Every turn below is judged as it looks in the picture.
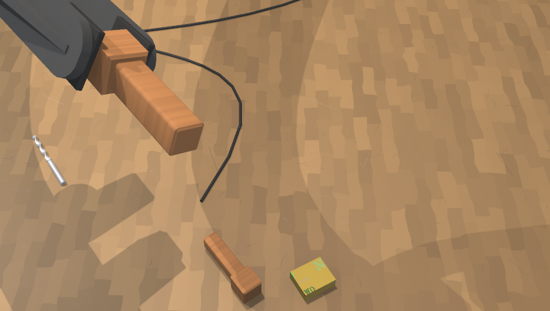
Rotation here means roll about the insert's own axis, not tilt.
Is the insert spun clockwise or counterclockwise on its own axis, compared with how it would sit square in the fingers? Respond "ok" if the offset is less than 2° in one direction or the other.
Counterclockwise
